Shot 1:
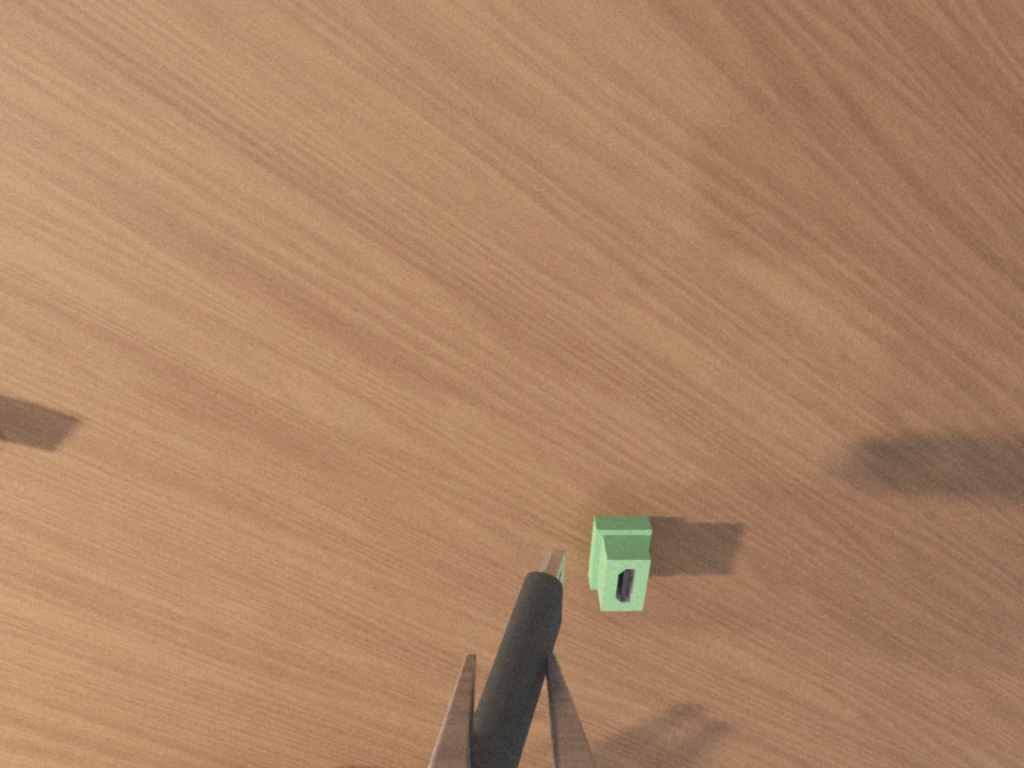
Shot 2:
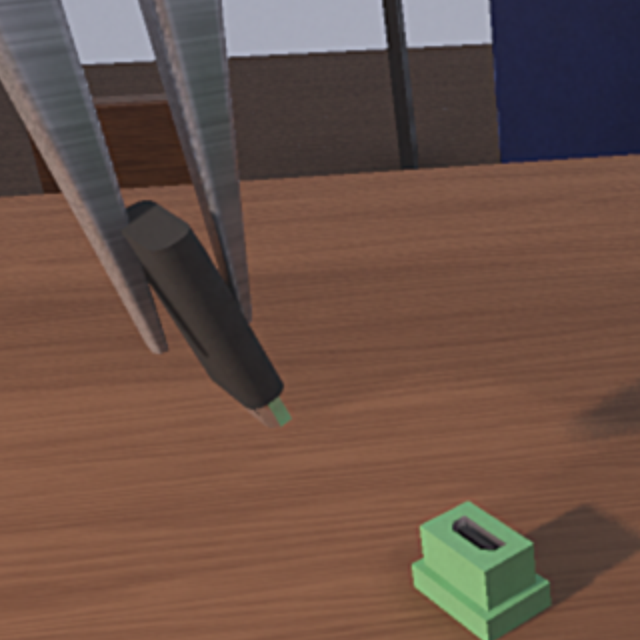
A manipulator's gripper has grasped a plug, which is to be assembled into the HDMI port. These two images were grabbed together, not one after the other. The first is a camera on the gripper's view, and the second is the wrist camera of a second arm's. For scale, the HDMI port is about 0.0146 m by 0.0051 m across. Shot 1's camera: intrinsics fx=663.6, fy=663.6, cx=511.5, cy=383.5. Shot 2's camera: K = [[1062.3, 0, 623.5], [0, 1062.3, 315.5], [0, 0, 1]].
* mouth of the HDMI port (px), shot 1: [625, 586]
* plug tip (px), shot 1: [555, 566]
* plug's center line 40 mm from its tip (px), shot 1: [499, 733]
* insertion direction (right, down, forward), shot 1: [-0.01, -0.53, 0.84]
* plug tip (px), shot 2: [265, 411]
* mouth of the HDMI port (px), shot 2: [475, 534]
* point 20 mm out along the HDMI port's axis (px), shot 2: [467, 452]
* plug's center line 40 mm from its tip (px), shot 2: [176, 266]
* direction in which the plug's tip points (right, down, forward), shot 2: [0.18, 0.72, 0.67]
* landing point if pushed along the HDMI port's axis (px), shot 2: [284, 513]
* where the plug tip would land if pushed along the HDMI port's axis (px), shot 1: [548, 494]
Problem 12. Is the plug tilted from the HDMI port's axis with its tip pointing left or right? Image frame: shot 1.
right
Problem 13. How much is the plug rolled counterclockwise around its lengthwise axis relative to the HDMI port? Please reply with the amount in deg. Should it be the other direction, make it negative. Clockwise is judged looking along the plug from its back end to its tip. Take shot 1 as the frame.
1
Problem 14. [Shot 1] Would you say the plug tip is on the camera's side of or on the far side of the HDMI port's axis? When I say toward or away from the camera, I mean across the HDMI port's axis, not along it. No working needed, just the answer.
camera's side
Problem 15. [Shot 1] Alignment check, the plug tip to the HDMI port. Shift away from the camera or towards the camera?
away
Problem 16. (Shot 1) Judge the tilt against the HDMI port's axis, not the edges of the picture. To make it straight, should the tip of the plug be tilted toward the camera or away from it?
The tip should be tilted 3° away from the camera.
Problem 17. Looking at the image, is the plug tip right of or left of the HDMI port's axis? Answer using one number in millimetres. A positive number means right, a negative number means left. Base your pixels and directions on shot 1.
-17
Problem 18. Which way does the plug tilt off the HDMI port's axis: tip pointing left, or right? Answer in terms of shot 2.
right
